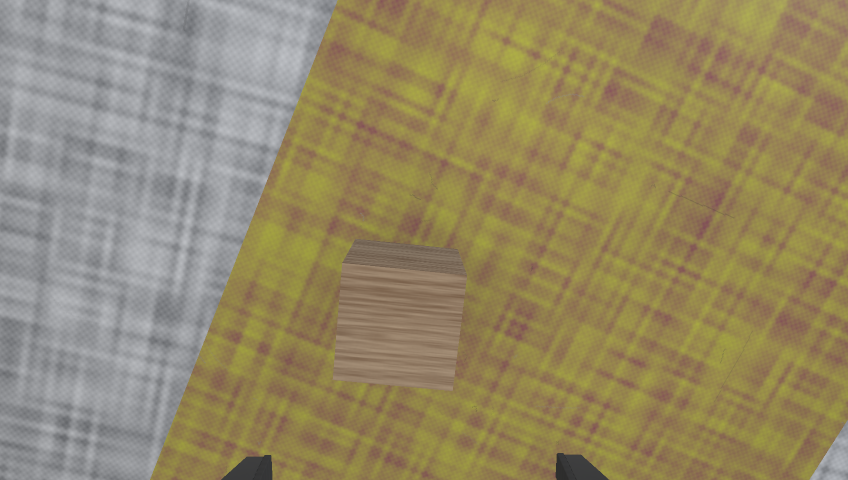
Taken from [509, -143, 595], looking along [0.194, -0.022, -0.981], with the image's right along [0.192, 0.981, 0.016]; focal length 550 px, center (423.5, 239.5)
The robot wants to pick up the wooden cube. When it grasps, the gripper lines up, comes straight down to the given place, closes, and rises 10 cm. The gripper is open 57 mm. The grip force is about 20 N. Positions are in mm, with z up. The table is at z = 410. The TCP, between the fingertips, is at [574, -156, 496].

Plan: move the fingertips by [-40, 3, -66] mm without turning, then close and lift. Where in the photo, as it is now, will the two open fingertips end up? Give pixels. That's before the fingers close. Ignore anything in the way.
[304, 219] and [490, 219]

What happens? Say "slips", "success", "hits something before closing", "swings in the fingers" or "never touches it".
never touches it
